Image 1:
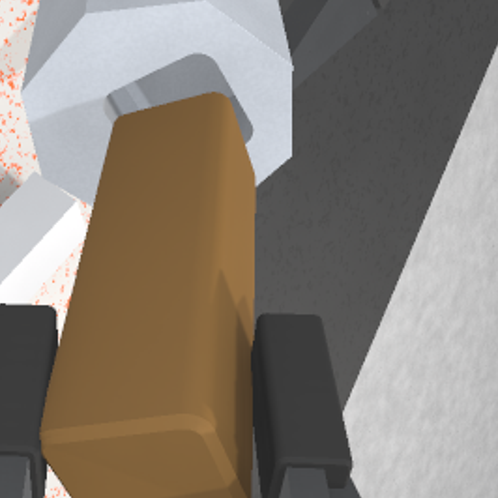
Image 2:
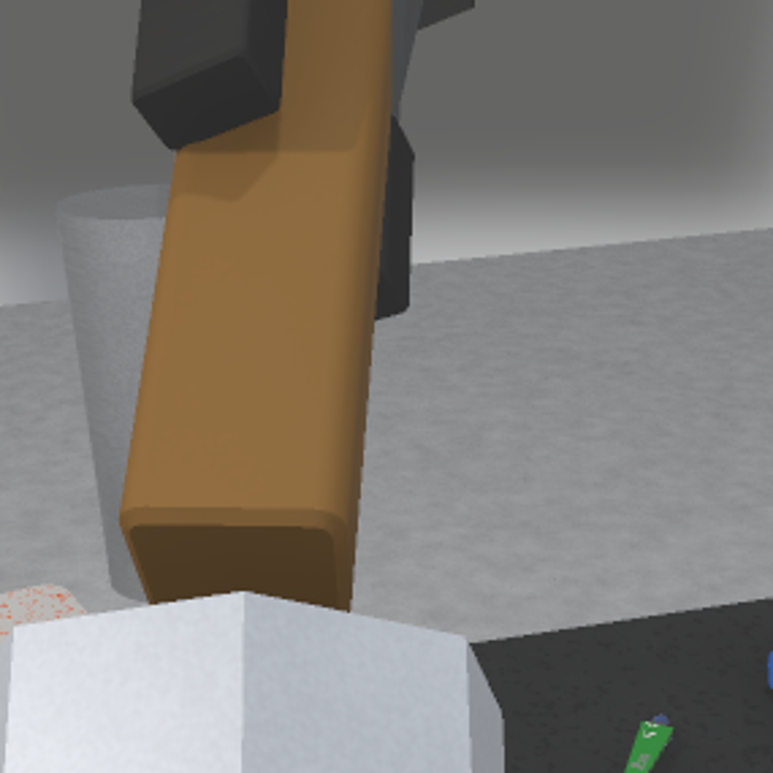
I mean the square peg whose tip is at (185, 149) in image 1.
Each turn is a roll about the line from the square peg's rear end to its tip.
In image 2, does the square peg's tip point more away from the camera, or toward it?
toward
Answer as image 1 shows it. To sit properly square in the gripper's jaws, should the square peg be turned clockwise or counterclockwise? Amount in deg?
clockwise, 22°
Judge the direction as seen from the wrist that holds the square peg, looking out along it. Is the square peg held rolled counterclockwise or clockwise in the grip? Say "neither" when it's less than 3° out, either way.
counterclockwise
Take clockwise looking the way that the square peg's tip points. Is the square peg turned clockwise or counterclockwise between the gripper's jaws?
counterclockwise
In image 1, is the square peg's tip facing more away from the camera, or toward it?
away
